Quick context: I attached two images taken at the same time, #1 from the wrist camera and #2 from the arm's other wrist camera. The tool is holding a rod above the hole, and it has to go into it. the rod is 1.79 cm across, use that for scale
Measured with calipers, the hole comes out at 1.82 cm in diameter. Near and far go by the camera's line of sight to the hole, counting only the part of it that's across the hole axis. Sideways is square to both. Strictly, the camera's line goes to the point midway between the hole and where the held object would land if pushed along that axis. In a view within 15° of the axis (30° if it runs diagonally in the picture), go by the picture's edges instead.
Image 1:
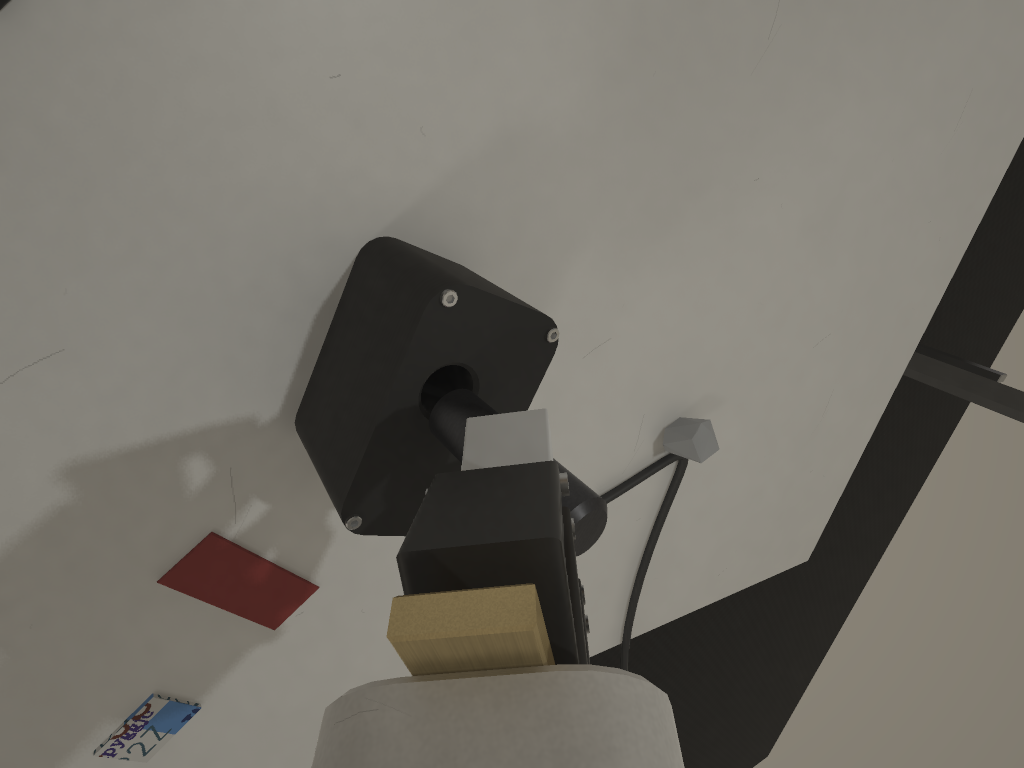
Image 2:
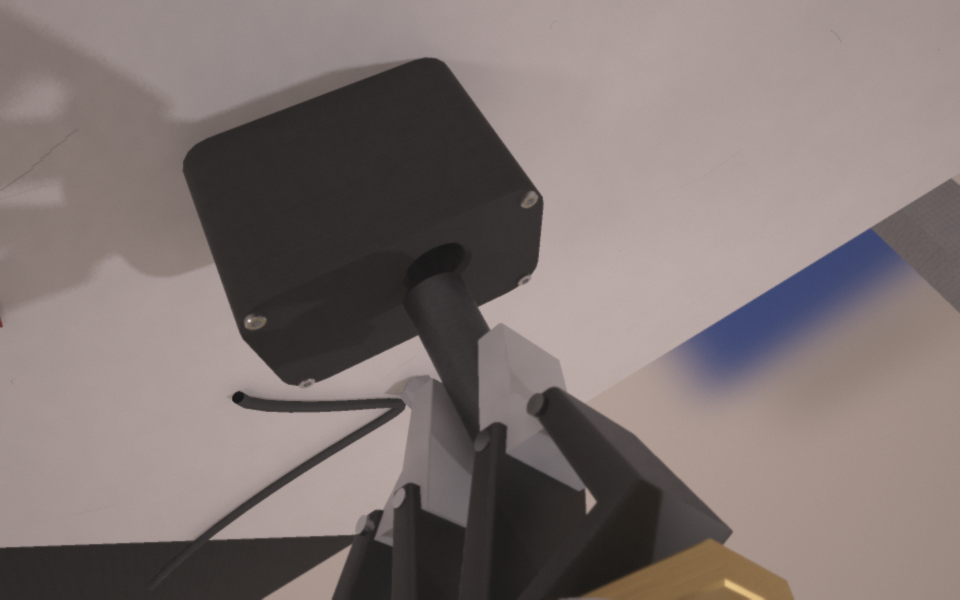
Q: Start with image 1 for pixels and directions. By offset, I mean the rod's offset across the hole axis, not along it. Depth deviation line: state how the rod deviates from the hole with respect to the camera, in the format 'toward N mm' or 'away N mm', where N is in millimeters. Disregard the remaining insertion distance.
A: away 2.7 mm
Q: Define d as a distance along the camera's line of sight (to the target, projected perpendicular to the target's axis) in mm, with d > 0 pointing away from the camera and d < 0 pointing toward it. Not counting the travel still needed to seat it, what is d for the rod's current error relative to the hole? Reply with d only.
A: 2.7
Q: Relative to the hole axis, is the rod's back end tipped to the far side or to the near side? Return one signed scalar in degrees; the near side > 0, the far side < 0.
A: -5
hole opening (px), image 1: (449, 393)
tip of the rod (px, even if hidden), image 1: (450, 411)
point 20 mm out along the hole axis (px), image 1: (481, 424)
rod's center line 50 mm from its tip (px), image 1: (556, 506)
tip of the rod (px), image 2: (429, 285)
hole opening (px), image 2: (438, 268)
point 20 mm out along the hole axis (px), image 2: (470, 324)
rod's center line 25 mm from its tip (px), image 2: (469, 362)
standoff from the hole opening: 3.4 mm
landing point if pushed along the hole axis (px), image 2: (424, 276)
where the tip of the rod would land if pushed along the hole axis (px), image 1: (446, 406)
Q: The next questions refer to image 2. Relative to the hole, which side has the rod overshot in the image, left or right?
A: Left
